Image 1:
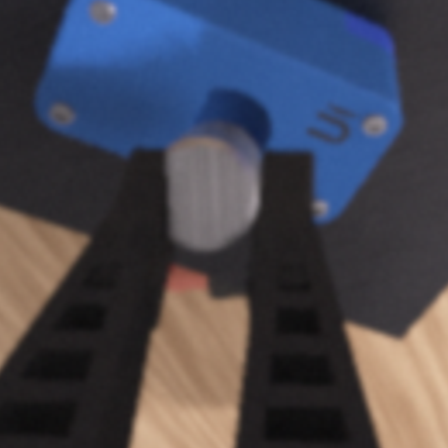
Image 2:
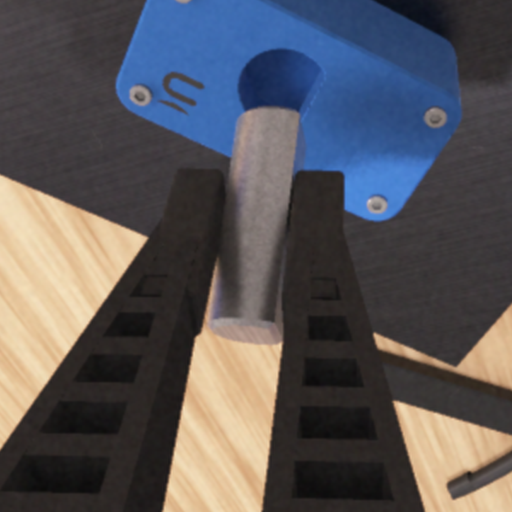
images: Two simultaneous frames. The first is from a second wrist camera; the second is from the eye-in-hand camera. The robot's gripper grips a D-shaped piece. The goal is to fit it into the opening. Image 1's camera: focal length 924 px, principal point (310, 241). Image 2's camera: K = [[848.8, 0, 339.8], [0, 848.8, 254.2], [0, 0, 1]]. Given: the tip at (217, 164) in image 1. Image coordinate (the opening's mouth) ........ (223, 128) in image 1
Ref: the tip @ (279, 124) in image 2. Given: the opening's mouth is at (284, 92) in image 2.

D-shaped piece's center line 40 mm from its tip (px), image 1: (201, 194)
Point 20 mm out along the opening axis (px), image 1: (216, 197)
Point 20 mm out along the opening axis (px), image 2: (271, 143)
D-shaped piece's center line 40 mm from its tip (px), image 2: (253, 330)
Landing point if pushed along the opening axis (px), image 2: (286, 95)
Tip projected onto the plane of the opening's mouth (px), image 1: (221, 125)

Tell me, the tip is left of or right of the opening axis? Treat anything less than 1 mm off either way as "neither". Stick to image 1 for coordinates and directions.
neither

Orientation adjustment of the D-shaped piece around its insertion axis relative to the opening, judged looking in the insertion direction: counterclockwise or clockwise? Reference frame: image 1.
clockwise

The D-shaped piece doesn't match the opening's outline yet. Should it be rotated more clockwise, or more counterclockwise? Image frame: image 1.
It should be rotated more clockwise.

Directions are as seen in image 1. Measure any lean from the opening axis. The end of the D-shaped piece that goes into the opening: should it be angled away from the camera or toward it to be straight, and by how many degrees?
Toward the camera, 33.4°

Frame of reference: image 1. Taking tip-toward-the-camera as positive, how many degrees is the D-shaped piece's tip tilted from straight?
-33.4 degrees

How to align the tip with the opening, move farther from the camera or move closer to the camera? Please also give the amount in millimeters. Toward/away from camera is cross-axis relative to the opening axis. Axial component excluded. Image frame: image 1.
Farther, 0.5 mm
